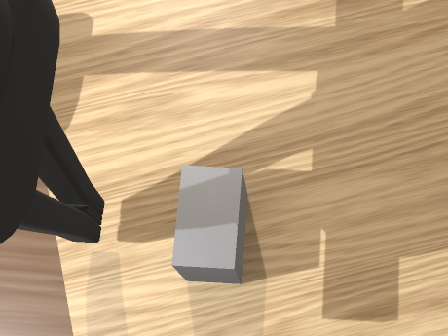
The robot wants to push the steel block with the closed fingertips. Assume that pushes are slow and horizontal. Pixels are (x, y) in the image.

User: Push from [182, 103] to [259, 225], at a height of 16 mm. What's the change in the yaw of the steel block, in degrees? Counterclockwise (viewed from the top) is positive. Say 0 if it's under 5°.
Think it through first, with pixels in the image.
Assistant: In the image, it goes mostly down.
The center of mass is at [213, 227].
The push's line passes right of the center of mass.
Pushing down, right of the center of mass, turns it clockwise.
Answer: -39
